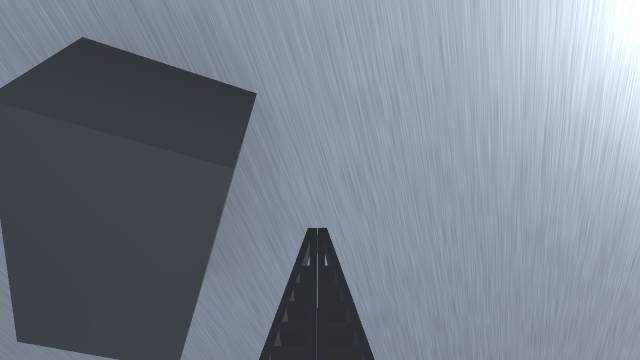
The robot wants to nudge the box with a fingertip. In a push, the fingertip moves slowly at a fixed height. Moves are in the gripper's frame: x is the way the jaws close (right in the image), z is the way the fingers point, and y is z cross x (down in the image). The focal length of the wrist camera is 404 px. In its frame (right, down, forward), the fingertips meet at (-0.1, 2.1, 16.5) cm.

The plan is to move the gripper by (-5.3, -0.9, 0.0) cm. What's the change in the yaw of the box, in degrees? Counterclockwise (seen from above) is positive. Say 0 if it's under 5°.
0
